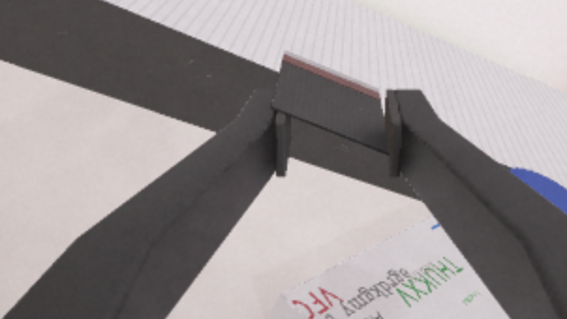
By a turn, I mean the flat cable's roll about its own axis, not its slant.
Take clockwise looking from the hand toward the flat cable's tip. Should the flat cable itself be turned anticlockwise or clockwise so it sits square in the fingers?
Anticlockwise
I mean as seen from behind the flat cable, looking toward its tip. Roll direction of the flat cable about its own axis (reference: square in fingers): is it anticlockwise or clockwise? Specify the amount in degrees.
Clockwise, 23°
